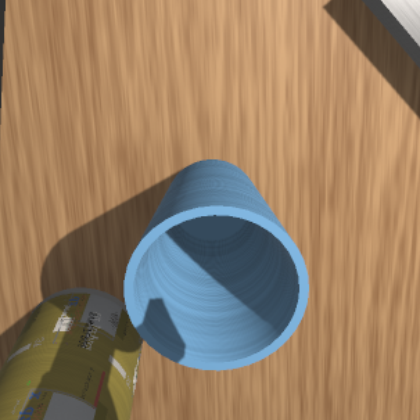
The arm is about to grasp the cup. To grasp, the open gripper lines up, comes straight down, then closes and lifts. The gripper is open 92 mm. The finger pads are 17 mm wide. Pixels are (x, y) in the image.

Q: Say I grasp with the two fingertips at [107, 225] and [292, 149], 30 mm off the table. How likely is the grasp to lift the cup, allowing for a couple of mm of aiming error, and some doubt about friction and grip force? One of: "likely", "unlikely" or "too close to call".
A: too close to call
